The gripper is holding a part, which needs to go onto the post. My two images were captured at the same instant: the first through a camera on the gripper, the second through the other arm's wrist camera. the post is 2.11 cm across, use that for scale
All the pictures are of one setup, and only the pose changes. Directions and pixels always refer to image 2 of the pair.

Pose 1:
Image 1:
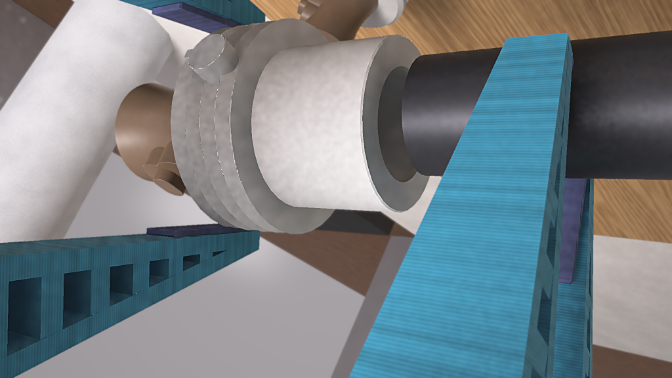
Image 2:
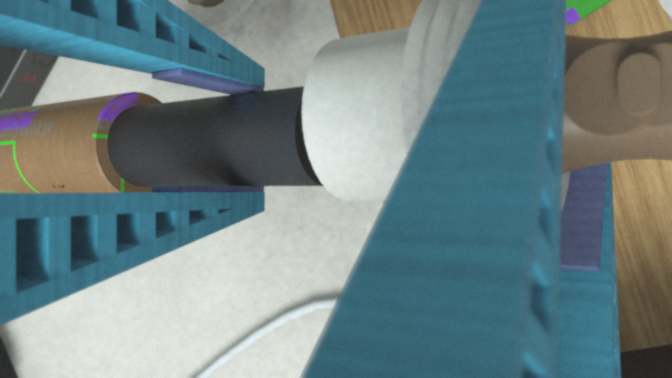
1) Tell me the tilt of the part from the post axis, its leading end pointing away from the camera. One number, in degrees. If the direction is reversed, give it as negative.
0
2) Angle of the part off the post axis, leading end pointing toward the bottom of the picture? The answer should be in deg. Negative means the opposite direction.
0
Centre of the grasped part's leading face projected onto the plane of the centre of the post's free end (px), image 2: (325, 122)
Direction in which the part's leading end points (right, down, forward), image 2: [-0.84, 0.00, 0.54]
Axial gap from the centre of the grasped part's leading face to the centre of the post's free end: 5.5 mm

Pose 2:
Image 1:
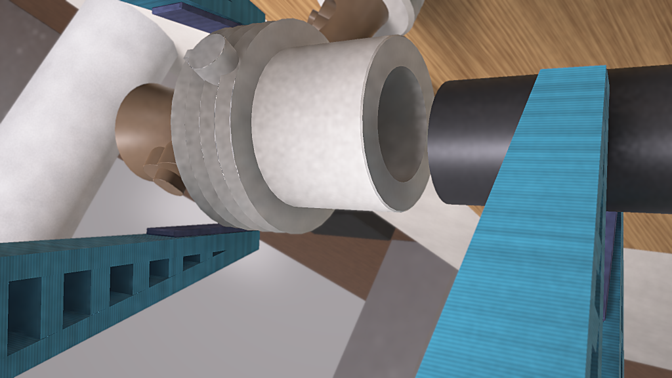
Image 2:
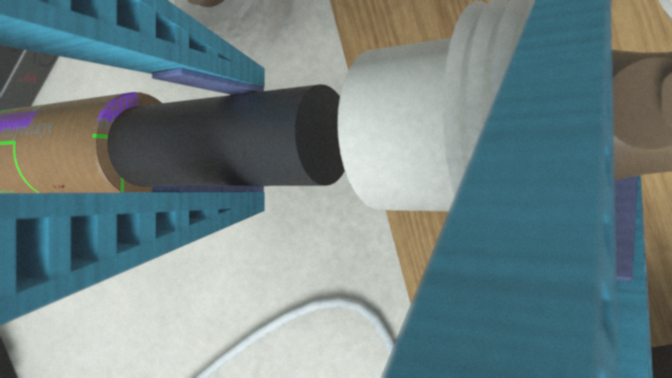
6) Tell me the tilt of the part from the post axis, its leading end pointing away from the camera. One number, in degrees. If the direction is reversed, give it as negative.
0
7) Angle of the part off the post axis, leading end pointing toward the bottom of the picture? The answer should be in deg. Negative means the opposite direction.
0
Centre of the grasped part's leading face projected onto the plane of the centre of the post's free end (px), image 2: (337, 133)
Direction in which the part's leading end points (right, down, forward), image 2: [-0.84, 0.00, 0.54]
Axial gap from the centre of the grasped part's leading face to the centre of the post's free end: 10.4 mm

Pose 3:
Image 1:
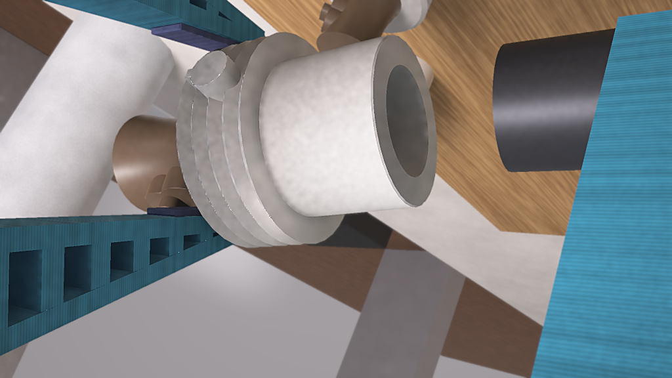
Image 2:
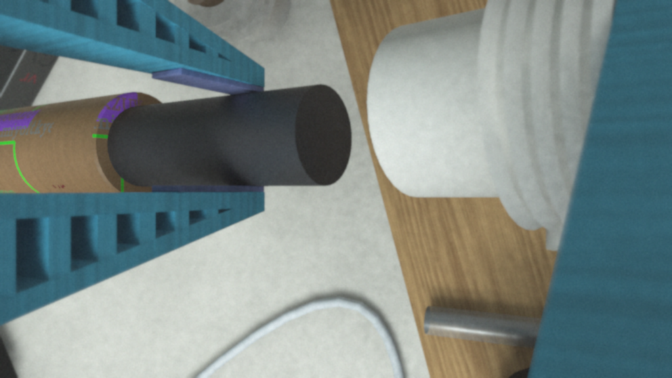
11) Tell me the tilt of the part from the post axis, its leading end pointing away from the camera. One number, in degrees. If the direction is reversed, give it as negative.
5
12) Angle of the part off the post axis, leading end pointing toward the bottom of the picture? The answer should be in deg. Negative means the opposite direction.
1
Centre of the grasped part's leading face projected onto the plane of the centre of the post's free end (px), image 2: (329, 119)
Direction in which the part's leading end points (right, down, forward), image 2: [-0.79, 0.01, 0.62]
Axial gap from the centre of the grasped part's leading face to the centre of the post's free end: 19.7 mm

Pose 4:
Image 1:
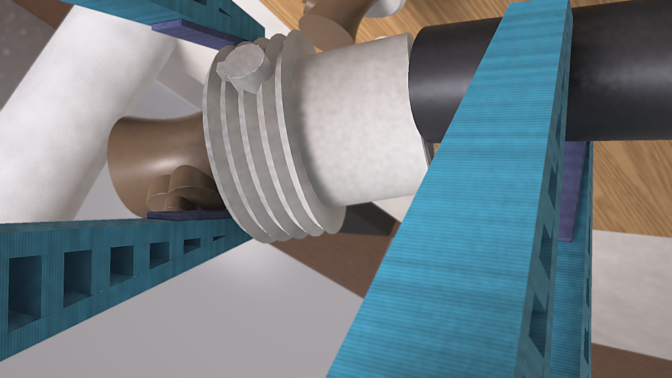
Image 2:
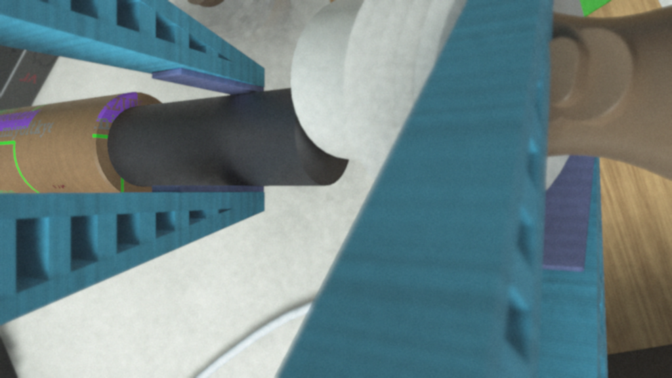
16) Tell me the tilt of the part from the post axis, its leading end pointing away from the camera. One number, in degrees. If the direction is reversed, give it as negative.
19
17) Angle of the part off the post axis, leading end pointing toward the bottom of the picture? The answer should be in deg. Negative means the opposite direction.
-7
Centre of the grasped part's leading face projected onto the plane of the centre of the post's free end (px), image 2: (331, 83)
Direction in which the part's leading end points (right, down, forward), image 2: [-0.63, -0.17, 0.76]
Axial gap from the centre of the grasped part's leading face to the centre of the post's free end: 5.9 mm
